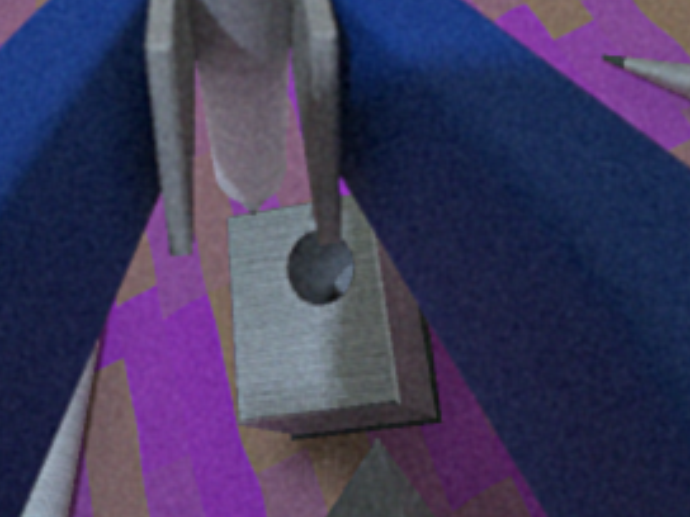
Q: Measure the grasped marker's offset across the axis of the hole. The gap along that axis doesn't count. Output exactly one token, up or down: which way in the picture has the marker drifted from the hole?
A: up
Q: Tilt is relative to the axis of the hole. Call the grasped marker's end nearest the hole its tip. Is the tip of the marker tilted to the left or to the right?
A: The tip is tilted to the left.
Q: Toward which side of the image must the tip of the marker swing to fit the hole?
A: Right
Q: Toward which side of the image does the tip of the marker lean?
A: Left
